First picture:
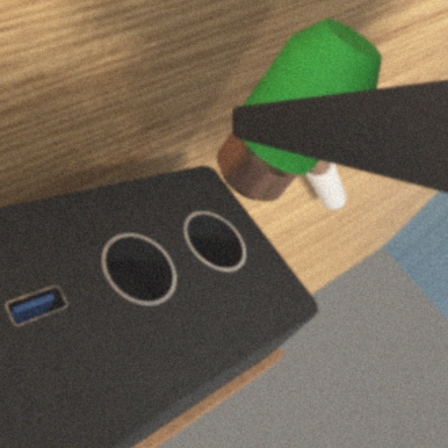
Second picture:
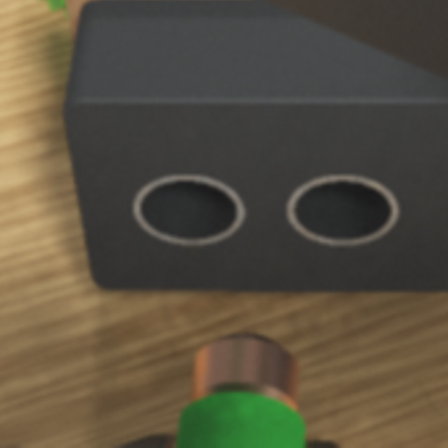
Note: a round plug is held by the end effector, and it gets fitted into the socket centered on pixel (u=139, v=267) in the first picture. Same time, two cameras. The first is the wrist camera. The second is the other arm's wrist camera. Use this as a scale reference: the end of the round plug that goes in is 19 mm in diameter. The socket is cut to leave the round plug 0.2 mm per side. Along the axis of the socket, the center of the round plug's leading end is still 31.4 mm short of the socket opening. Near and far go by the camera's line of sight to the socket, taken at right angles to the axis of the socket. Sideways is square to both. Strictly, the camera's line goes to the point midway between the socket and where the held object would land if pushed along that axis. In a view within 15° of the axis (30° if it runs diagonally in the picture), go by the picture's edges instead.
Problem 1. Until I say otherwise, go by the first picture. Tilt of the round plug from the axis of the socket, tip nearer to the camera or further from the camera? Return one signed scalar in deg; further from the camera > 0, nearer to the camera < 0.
-2
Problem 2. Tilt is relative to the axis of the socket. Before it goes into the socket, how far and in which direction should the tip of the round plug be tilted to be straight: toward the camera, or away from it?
2° away from the camera
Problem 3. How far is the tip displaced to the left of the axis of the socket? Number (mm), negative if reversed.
-7.1
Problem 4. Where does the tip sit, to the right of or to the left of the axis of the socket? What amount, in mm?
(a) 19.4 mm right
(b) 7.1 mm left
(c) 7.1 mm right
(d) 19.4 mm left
c
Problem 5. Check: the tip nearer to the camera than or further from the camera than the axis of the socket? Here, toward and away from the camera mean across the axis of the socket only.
further
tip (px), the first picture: [243, 180]
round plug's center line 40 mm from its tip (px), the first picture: [340, 54]
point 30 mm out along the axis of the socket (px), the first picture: [194, 194]
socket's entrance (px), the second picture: [342, 210]
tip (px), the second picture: [248, 352]
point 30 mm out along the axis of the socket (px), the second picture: [342, 347]
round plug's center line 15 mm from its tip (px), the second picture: [241, 430]
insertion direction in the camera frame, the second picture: [0.02, -0.64, 0.77]
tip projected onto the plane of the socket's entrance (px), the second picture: [256, 209]
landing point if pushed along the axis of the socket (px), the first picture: [185, 252]
